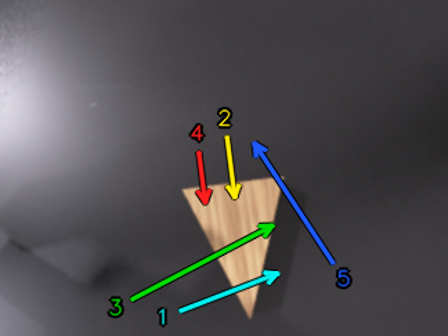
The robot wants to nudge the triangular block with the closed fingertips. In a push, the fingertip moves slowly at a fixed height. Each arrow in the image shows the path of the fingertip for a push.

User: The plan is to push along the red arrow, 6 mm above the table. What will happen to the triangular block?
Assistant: It slides, and turns counterclockwise by about 30° (seen from above).
